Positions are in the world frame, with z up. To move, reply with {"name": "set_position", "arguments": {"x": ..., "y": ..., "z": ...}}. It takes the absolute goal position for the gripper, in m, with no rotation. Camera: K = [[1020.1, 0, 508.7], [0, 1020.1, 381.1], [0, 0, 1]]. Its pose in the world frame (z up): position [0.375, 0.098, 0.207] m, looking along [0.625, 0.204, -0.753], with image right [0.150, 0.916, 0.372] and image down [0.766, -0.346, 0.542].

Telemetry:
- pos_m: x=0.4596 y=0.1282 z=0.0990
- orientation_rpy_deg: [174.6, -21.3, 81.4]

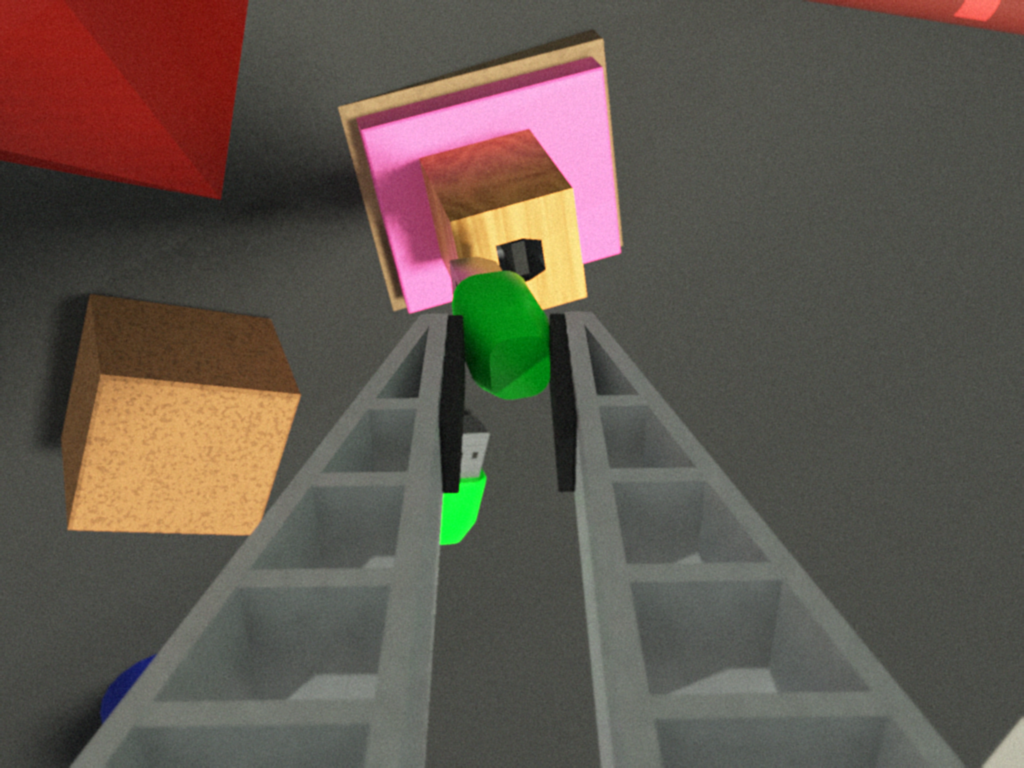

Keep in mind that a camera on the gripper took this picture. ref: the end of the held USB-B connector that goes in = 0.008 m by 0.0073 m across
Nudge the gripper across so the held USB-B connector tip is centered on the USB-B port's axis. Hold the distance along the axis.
{"name": "set_position", "arguments": {"x": 0.4630, "y": 0.1374, "z": 0.1000}}

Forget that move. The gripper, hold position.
{"name": "set_position", "arguments": {"x": 0.4596, "y": 0.1282, "z": 0.0990}}
